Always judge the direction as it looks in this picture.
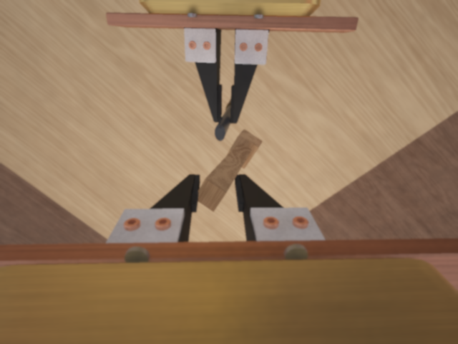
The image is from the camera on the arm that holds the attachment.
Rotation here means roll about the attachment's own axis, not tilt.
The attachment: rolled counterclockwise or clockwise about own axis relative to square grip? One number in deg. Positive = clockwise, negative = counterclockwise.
26
